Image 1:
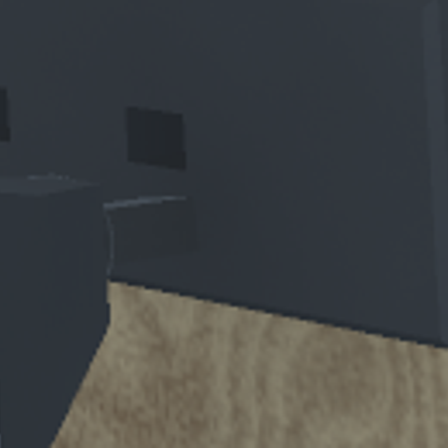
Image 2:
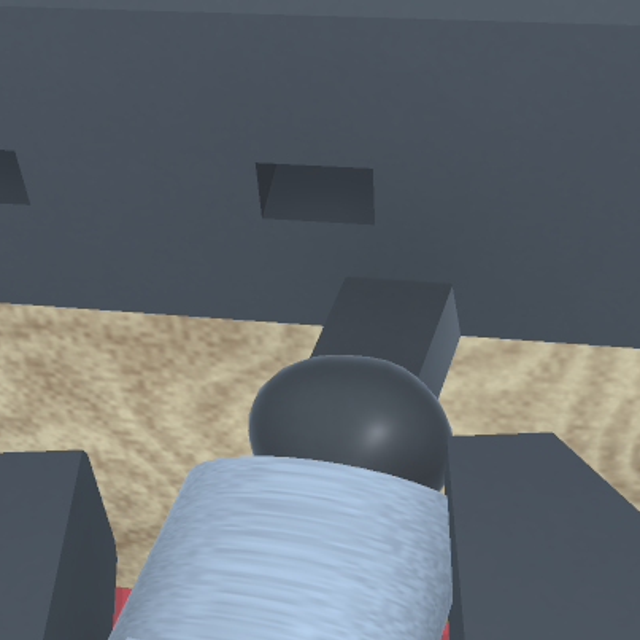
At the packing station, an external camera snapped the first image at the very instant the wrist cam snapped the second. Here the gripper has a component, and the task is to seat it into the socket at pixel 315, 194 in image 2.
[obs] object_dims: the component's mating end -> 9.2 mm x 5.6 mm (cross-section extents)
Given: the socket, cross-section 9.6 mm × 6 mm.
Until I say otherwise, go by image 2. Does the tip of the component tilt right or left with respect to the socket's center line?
right
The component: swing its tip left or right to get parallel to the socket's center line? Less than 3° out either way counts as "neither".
left
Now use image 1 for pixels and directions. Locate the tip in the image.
[175, 223]
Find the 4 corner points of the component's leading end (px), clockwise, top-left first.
[151, 198], [193, 197], [200, 249], [157, 250]
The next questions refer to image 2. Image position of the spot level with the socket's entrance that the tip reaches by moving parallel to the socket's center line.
[410, 266]
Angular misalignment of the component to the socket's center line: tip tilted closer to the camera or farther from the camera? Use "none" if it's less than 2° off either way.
none
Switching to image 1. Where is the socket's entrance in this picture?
[155, 138]
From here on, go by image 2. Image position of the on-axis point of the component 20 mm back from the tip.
[331, 487]
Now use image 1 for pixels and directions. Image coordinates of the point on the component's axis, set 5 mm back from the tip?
[134, 230]
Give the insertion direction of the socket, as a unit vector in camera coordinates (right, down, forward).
[0.80, -0.05, 0.60]
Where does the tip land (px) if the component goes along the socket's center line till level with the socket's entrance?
[207, 217]
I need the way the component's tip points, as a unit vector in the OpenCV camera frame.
[0.89, -0.04, 0.46]
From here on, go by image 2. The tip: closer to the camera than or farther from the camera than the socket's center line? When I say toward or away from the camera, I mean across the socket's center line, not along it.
farther
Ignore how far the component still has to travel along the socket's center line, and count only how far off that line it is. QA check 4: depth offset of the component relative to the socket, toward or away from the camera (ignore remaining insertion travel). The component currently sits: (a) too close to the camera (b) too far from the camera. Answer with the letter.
b
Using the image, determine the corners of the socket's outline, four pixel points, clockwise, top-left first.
[255, 162], [372, 168], [374, 225], [262, 218]
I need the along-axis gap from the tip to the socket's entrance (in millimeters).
4.3
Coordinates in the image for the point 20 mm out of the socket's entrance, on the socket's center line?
[272, 377]
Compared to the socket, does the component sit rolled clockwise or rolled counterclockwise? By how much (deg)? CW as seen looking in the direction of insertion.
8.4° counterclockwise
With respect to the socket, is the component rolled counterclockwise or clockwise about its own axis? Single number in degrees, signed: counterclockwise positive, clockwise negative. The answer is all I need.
+8.4
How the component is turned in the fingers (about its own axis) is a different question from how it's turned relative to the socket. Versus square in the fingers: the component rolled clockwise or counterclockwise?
counterclockwise
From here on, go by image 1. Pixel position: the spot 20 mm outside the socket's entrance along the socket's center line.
[7, 166]
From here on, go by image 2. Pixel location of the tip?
[404, 303]
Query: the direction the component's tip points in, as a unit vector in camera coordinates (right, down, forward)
[0.33, -0.75, 0.57]
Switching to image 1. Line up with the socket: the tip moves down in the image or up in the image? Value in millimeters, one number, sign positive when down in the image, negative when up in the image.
-9.1
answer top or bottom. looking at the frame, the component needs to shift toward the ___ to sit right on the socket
top
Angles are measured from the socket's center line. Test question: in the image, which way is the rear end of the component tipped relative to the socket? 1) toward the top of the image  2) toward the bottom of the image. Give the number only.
1
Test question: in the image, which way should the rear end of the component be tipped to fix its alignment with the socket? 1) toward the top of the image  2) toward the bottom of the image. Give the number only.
2
